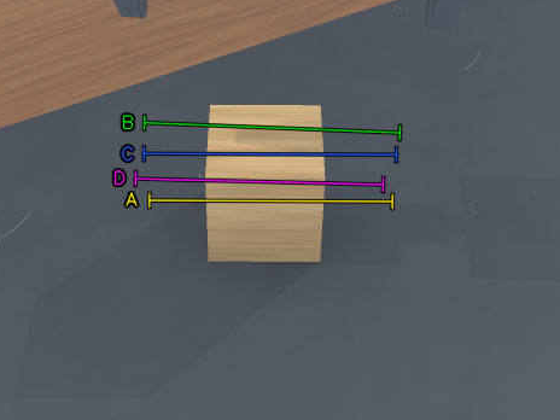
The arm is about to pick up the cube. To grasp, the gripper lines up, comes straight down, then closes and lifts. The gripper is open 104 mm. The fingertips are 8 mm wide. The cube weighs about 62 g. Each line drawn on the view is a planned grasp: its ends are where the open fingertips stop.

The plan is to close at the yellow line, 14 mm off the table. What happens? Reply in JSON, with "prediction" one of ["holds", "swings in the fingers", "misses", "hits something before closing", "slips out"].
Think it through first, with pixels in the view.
Open fingertips: [149, 200] and [392, 201]
Way in: clear.
The fingers overlap it by 33 mm from their tips.
Width at the pads: 46 mm
Once gripped, the pads press on it head-on.
Weight: about 62 g
Center of mass: [264, 182], 1 mm horizontally from the middle of where it's gripped
The pads can hold that.
Answer: {"prediction": "holds"}
